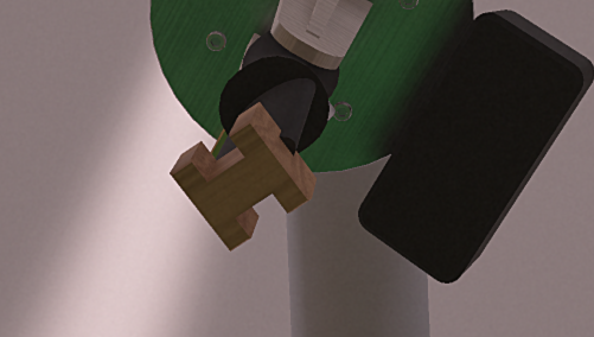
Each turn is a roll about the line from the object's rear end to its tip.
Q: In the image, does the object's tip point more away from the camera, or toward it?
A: toward

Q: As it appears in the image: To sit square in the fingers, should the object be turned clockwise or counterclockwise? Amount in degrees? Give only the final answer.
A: counterclockwise, 25 degrees

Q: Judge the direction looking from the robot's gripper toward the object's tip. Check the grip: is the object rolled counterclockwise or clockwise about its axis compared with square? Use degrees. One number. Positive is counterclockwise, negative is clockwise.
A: 25

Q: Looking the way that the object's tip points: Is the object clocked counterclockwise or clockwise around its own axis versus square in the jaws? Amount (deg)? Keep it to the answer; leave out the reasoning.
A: counterclockwise, 25 degrees
